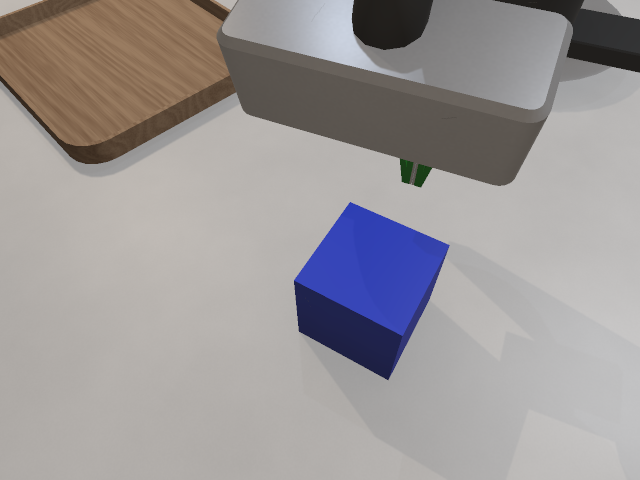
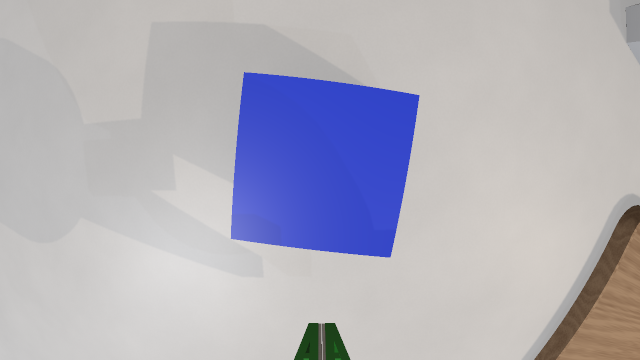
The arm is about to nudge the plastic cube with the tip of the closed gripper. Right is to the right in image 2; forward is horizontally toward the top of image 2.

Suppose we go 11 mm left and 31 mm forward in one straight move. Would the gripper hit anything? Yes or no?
No
